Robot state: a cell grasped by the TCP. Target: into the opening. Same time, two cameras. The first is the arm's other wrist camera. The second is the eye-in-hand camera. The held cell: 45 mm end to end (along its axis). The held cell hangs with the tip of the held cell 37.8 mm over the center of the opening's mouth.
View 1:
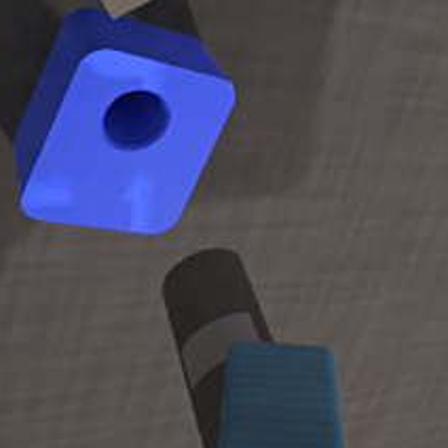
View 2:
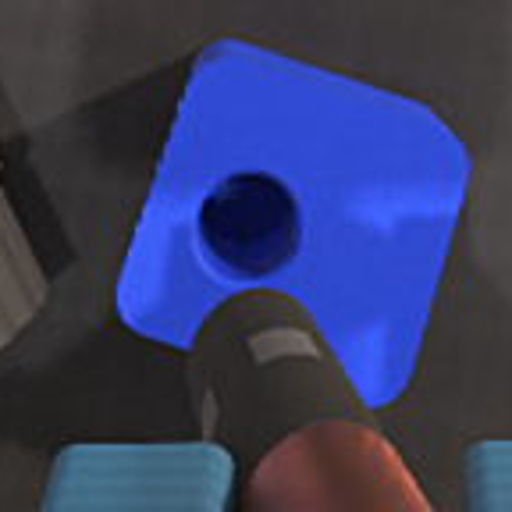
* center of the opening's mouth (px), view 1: (136, 120)
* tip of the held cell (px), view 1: (202, 276)
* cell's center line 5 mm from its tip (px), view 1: (213, 310)
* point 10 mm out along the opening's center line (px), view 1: (149, 152)
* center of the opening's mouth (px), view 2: (246, 228)
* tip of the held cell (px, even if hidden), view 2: (253, 358)
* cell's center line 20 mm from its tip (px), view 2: (307, 481)
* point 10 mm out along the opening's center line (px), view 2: (248, 255)
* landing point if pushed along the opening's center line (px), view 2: (247, 228)
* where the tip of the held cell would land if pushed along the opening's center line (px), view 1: (136, 120)
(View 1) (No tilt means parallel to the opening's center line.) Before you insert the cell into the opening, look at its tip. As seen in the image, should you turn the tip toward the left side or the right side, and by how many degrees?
The left side, 4 degrees
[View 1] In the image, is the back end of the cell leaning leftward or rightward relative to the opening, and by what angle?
Leftward, 4°
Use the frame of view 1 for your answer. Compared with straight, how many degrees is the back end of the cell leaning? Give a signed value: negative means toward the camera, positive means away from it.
+8°
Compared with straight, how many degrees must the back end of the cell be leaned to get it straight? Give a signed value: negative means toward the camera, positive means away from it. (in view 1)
-8°
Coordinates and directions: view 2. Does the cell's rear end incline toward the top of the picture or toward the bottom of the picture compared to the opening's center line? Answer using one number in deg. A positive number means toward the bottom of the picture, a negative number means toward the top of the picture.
+1
